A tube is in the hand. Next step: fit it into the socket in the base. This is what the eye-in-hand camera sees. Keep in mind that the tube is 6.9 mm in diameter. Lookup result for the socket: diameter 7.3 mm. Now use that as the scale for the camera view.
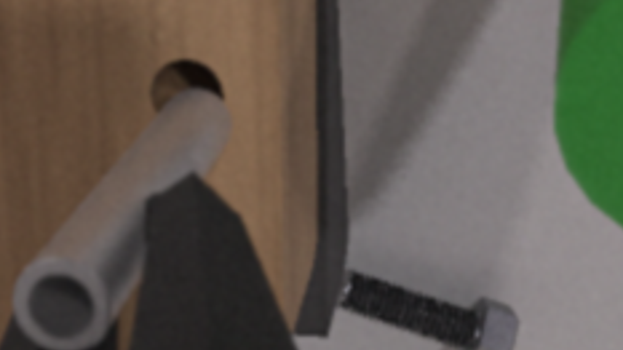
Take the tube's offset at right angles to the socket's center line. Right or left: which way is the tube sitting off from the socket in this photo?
right
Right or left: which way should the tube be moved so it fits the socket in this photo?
left
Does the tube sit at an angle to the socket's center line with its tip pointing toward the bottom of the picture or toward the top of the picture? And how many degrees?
Down, 2.2°
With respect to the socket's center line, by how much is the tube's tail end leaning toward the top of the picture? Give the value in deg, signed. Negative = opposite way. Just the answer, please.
2.2
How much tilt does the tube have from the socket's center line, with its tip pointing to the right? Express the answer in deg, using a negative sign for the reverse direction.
0.5
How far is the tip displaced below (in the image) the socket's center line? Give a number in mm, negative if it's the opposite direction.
2
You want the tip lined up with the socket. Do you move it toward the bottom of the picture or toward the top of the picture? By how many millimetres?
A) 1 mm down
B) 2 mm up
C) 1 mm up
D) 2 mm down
B
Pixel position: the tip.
(196, 124)
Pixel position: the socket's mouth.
(187, 94)
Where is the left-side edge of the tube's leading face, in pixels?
(161, 121)
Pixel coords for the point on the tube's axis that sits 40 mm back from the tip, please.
(88, 269)
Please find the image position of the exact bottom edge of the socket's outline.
(186, 130)
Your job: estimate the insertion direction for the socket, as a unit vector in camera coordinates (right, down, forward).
[0.22, -0.28, 0.93]
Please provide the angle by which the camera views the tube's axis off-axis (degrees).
18.9°
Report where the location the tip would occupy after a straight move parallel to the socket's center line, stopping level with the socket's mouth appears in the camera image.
(201, 115)
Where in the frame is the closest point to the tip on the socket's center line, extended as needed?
(181, 102)
